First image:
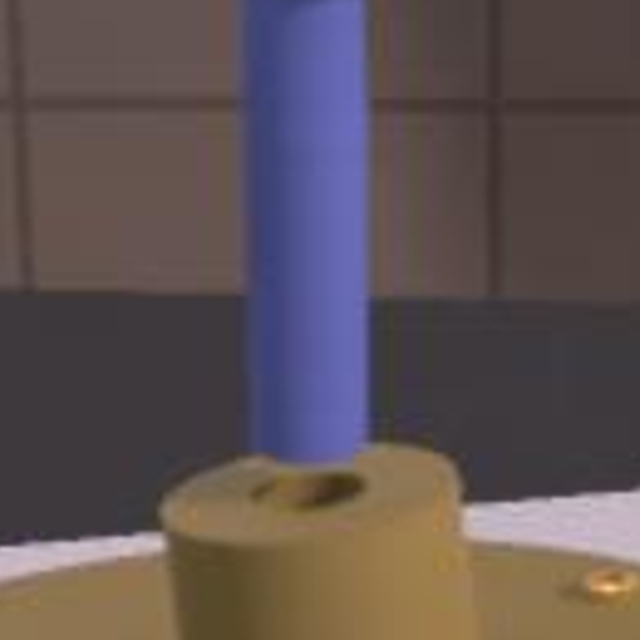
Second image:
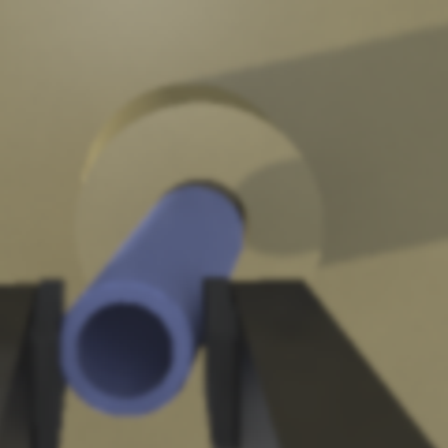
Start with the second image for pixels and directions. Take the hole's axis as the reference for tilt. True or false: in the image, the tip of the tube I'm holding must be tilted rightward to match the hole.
False
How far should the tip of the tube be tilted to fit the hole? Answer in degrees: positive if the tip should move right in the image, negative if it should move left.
-8°
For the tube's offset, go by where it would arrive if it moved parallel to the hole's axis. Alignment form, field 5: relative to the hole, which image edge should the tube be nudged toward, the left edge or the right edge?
Right edge
